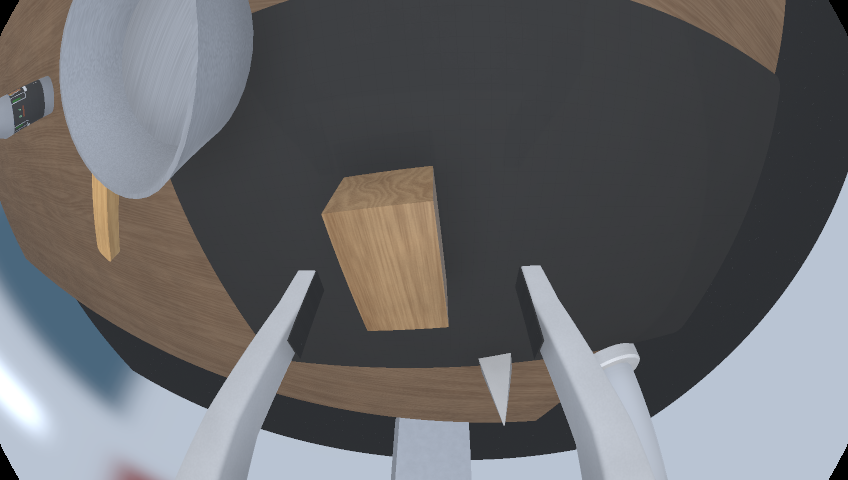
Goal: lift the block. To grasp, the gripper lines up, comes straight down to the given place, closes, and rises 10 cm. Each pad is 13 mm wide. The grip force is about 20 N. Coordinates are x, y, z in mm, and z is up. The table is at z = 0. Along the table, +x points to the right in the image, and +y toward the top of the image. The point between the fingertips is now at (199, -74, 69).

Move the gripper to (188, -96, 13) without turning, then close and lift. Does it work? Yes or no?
Yes

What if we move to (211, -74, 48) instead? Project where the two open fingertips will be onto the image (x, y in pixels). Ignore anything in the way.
(353, 254) and (530, 250)

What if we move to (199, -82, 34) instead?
(341, 249) and (500, 245)

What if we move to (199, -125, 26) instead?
(354, 291) and (488, 288)

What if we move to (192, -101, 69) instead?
(321, 315) and (494, 315)

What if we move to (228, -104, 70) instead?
(386, 325) and (556, 318)

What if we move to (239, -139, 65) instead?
(409, 353) and (552, 345)

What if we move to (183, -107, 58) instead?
(314, 306) and (474, 307)
